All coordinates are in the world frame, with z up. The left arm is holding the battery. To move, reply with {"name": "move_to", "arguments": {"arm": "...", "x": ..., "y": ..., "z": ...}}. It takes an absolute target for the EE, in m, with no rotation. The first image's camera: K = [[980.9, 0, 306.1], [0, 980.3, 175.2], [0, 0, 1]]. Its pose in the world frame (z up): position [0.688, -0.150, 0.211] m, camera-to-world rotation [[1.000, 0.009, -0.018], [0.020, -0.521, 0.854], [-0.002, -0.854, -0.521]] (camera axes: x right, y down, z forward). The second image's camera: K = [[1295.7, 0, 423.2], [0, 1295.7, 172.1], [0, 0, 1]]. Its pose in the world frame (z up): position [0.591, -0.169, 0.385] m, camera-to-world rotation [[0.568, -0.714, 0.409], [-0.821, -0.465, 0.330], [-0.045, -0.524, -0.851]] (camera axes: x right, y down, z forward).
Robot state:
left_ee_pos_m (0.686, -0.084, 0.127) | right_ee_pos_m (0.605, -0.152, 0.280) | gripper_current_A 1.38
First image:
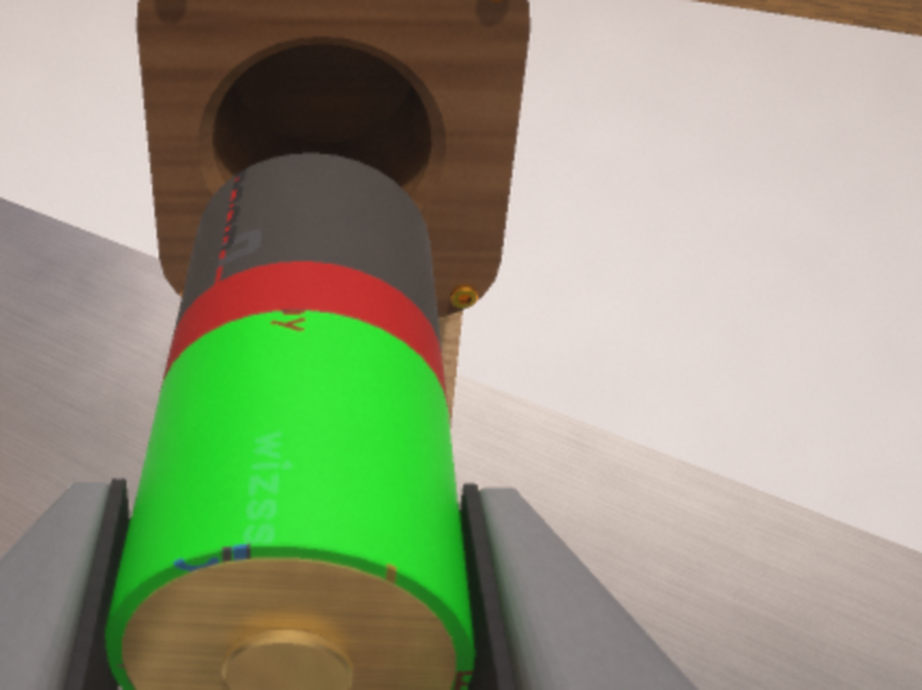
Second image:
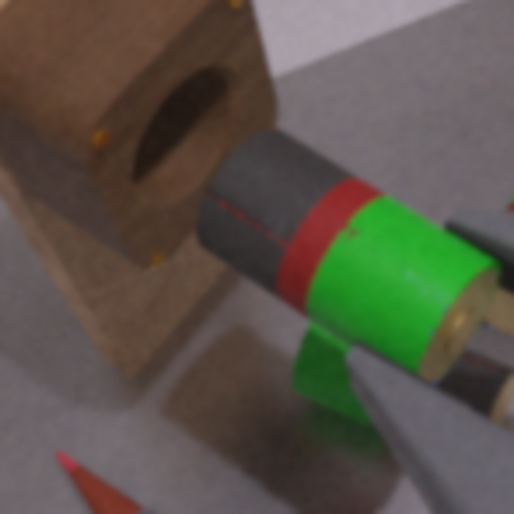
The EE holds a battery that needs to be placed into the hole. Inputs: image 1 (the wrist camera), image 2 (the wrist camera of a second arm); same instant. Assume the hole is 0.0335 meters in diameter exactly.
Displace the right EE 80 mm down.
{"name": "move_to", "arguments": {"arm": "right", "x": 0.605, "y": -0.152, "z": 0.200}}
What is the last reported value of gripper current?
1.38 A
